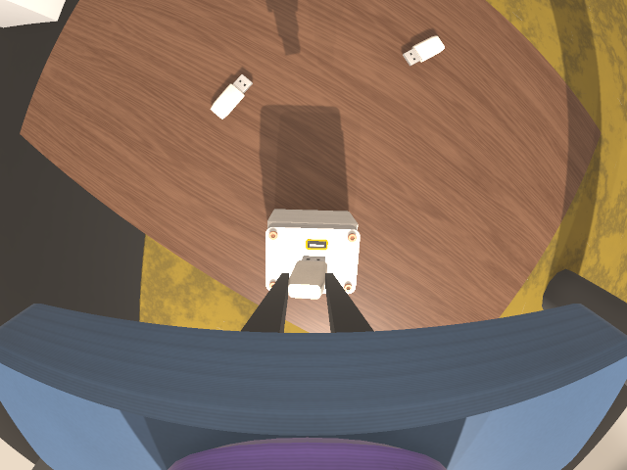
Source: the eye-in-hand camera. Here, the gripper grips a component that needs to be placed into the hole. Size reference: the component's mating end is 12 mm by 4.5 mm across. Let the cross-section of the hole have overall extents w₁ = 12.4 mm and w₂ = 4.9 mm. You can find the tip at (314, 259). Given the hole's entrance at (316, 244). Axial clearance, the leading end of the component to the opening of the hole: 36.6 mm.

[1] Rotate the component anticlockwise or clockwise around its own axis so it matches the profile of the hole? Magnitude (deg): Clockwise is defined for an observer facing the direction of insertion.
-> clockwise, 1.8°

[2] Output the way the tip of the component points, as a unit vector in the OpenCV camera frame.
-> [0.13, -0.23, 0.97]

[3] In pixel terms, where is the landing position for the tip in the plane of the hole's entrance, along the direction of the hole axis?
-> (313, 240)

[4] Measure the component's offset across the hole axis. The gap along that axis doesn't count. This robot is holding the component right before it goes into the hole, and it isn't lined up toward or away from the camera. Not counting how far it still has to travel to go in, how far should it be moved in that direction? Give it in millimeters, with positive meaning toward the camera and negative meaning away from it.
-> -2.9 mm

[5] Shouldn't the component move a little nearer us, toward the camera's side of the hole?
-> No

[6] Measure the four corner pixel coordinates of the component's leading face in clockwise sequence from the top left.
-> (303, 255), (325, 256), (325, 264), (303, 263)

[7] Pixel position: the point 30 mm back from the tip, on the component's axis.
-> (307, 282)

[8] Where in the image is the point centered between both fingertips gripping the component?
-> (307, 279)

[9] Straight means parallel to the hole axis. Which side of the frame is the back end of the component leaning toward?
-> Left

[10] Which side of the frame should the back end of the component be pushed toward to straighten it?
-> Right

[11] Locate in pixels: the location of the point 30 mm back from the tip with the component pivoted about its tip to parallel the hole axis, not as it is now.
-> (315, 282)
